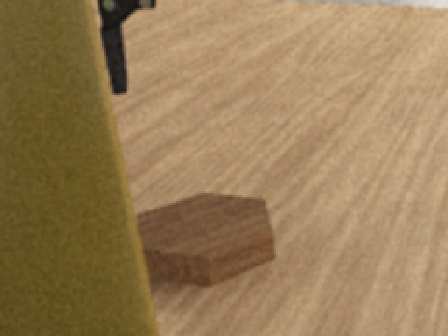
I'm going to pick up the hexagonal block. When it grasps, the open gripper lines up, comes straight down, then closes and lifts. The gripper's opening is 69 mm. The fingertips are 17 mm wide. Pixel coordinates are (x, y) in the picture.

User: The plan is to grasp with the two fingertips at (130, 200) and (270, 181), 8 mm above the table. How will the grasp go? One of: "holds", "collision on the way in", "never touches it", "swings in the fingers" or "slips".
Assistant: never touches it
